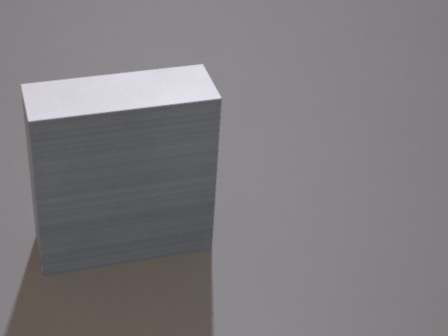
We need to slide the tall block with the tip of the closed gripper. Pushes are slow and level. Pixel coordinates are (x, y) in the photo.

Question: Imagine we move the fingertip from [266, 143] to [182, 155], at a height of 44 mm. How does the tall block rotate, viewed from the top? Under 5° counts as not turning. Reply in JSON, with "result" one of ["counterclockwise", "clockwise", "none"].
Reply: {"result": "clockwise"}
